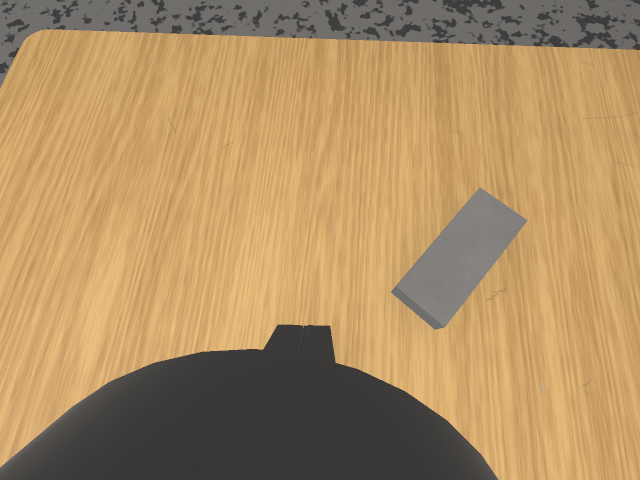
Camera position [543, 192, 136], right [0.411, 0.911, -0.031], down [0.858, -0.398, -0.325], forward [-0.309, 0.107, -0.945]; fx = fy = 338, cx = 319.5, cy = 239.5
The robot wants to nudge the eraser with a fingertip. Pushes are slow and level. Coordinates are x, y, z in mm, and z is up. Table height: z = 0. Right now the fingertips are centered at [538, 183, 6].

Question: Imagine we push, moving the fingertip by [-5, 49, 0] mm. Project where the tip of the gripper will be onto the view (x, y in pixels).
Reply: [413, 286]

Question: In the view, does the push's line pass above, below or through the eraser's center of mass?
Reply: Through it

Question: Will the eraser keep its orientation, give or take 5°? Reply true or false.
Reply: true

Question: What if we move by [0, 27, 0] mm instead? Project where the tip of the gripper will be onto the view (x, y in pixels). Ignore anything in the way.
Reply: [369, 322]
